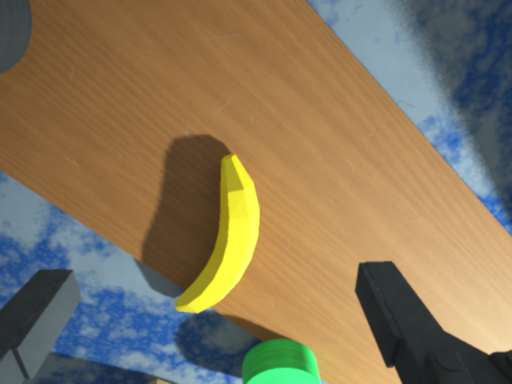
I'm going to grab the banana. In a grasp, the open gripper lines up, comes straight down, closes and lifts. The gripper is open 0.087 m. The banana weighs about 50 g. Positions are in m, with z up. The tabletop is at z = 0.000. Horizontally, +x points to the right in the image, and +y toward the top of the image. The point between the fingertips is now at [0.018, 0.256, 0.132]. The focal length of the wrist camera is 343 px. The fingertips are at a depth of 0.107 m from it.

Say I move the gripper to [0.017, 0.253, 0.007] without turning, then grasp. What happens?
It slips out of the fingers as they lift.
